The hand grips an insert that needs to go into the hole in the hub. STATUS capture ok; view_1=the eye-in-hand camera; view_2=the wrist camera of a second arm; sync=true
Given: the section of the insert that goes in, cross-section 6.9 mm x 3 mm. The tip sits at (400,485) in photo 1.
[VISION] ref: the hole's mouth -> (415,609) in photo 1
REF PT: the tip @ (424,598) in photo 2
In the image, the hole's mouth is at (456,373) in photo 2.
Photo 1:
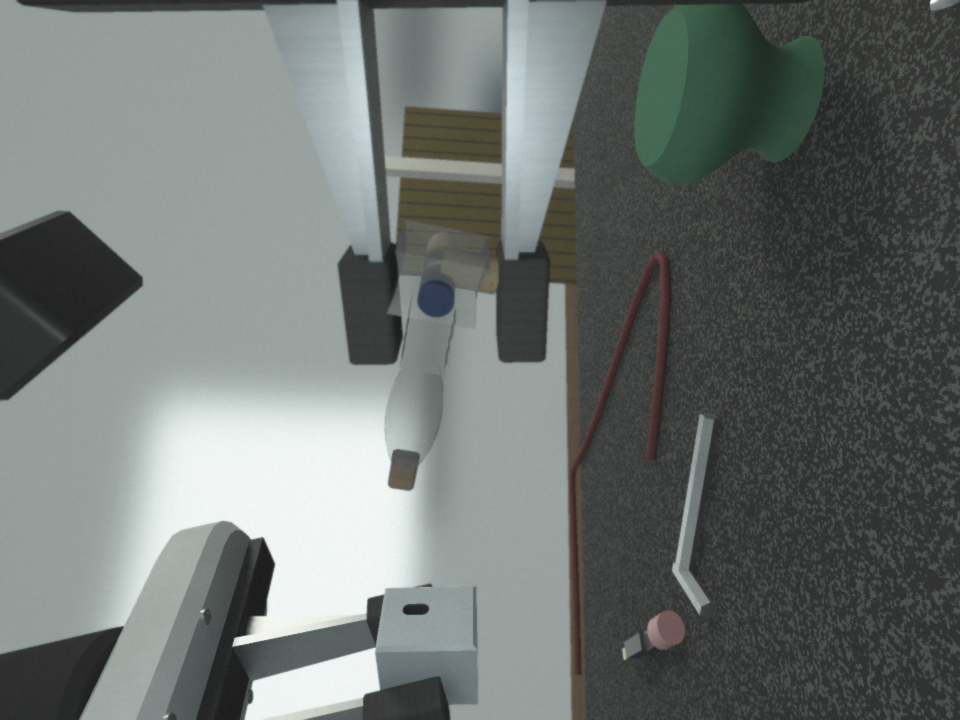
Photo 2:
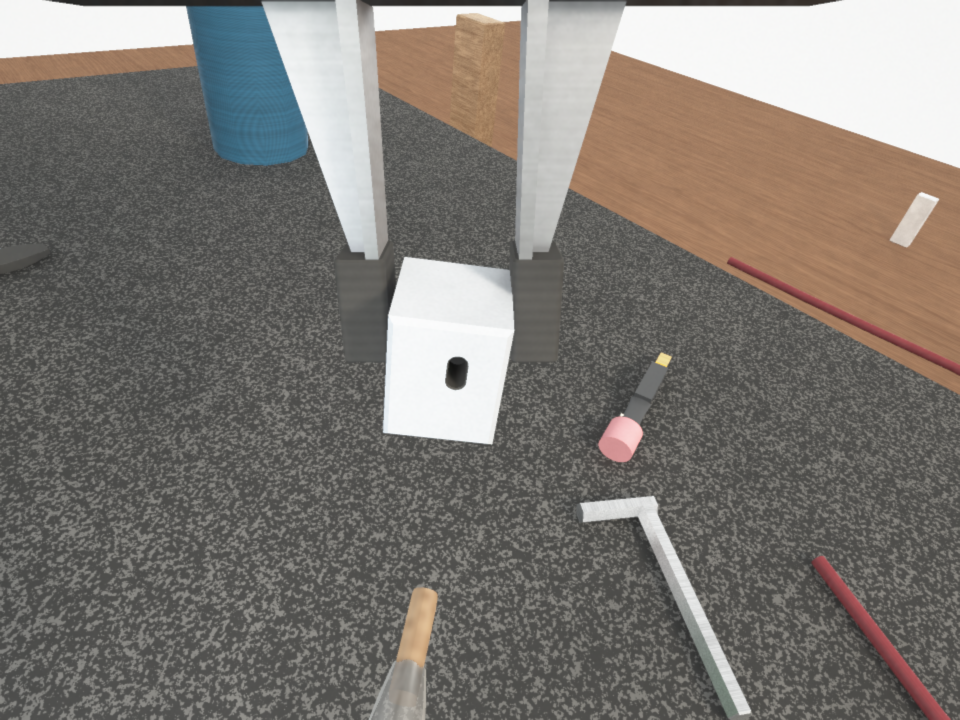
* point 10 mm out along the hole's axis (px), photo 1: (413,584)
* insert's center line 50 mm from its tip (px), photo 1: (431,317)
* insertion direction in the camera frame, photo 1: [0.01, 0.89, 0.45]
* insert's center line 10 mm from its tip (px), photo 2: (404,689)
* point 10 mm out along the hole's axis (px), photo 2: (453,408)
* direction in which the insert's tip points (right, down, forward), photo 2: [0.16, -0.72, 0.67]
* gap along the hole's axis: 46.7 mm
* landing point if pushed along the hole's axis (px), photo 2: (448,368)
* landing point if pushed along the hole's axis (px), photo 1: (412,613)

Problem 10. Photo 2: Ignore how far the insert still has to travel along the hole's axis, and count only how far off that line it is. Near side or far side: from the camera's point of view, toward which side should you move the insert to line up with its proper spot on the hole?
Far side

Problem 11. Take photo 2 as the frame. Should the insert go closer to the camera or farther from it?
Farther

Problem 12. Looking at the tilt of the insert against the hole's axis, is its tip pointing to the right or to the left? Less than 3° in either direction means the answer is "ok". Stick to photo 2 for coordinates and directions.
right

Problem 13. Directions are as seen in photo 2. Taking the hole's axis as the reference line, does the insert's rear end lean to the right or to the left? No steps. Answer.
left

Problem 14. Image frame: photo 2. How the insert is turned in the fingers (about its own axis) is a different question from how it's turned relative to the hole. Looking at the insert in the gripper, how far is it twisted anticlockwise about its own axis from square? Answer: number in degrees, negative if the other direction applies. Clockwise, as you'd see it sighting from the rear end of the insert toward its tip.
-1

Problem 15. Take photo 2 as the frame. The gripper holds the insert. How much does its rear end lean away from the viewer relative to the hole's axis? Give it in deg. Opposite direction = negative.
12

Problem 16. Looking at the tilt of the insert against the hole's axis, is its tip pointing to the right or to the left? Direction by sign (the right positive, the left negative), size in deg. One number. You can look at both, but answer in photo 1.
-11

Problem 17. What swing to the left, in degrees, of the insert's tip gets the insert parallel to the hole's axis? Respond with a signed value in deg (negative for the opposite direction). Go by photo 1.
-11
